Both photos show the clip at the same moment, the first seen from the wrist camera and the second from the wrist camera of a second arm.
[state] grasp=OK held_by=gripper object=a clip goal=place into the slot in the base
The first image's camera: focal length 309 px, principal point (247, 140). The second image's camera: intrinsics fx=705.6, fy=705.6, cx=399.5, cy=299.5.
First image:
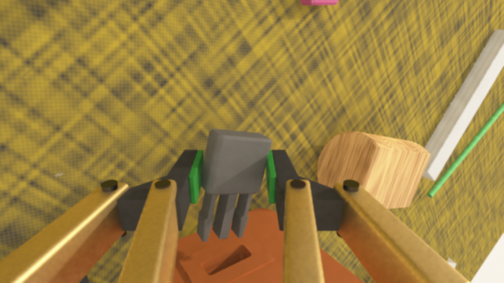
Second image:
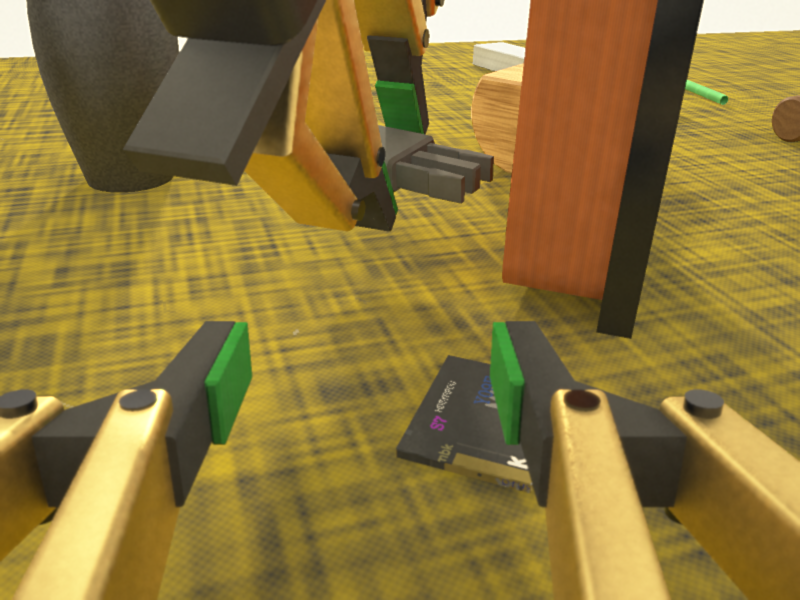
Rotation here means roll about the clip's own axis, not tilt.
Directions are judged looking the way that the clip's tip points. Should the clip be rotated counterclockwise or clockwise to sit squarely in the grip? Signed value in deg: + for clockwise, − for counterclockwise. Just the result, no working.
29
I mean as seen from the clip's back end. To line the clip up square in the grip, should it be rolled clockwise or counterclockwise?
clockwise
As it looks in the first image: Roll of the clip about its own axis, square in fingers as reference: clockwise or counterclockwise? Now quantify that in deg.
29° counterclockwise
